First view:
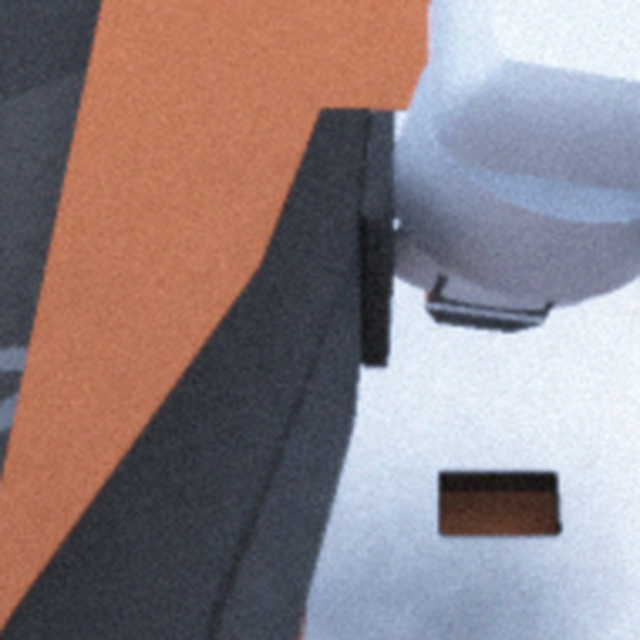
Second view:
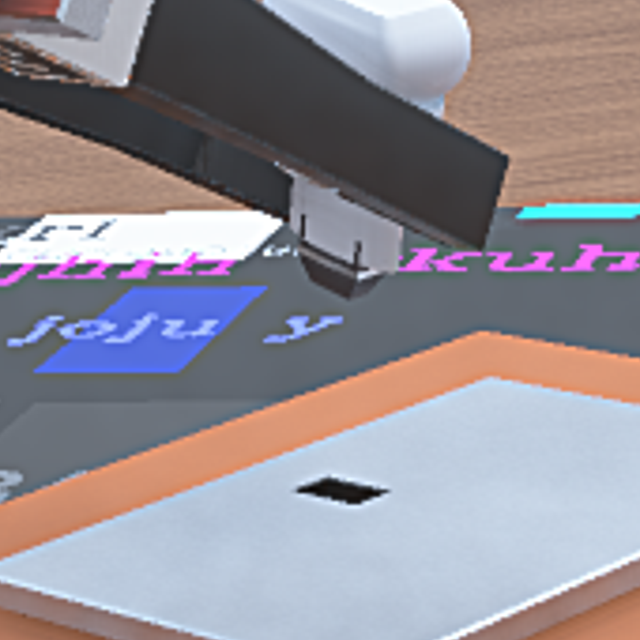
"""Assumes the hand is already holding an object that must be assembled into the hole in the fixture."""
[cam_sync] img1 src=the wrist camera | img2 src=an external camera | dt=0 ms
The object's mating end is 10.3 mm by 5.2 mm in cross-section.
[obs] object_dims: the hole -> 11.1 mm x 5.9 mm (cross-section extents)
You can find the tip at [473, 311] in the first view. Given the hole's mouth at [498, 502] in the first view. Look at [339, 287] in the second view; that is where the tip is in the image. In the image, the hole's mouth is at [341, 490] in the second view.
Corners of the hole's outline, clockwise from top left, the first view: [440, 472], [555, 472], [559, 533], [440, 533]
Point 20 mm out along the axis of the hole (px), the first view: [504, 395]
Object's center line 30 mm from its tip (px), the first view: [575, 95]
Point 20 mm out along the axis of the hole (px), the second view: [327, 336]
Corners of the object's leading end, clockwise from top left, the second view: [310, 281], [329, 275], [367, 294], [348, 300]
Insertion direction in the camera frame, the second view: [0.08, 0.96, 0.28]
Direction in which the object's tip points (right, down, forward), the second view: [-0.10, 0.90, 0.43]
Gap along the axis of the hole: 24.5 mm
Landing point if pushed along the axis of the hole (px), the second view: [356, 475]
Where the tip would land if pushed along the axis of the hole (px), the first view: [469, 448]

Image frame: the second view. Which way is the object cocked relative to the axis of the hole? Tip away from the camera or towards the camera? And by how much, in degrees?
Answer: Away, 10 degrees

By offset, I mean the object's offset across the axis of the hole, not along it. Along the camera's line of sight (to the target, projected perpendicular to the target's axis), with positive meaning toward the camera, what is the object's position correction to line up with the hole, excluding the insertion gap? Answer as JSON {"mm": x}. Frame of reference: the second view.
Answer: {"mm": 5.6}

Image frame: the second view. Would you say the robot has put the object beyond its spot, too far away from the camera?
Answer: Yes

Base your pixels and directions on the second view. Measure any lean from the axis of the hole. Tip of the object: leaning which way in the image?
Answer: Left

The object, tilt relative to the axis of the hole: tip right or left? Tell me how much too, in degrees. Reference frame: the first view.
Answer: Left, 14 degrees

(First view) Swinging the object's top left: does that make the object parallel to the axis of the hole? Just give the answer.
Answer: Yes
